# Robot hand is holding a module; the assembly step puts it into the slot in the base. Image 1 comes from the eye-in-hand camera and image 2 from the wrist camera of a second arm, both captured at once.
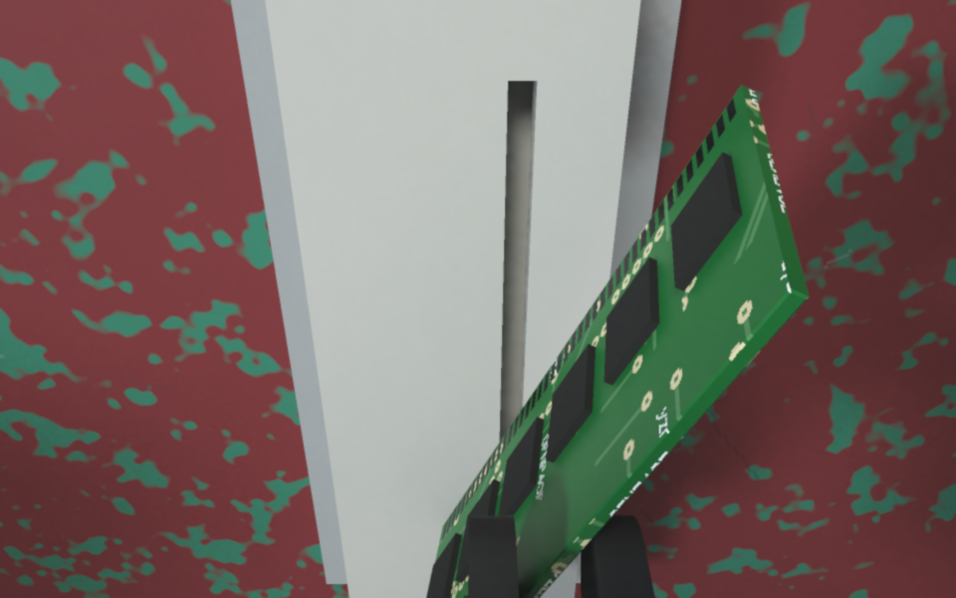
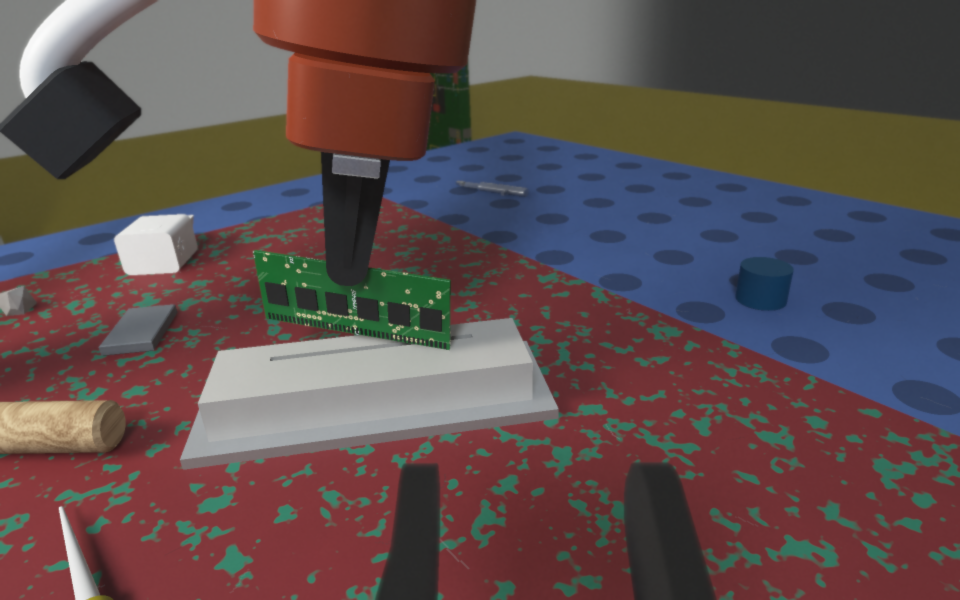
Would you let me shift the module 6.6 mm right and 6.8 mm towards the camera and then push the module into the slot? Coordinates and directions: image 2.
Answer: No. Tilt the module's back end 9° away from the camera, pivoting on its leading end. Turn it 23° counterclockwise, as seen from its back end. Then make that move, and push it straight in.
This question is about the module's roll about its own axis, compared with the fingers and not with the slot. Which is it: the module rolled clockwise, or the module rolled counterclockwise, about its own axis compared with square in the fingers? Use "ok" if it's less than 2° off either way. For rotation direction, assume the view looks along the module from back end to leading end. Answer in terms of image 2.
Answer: Clockwise
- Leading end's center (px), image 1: (562,357)
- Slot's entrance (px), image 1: (512,375)
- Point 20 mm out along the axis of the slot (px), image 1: (518,481)
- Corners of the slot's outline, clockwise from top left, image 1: (507,84), (537,84), (515,566), (496,567)
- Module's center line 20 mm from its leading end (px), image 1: (551,472)
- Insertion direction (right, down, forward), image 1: [-0.01, -0.58, 0.81]
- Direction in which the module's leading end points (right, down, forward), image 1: [0.14, -0.61, 0.78]
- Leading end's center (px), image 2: (356,333)
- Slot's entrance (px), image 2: (373,347)
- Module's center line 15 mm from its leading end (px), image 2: (353,305)
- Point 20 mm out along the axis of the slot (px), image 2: (368,306)
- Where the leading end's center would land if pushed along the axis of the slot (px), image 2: (357,341)
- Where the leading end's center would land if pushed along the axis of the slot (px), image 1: (560,337)
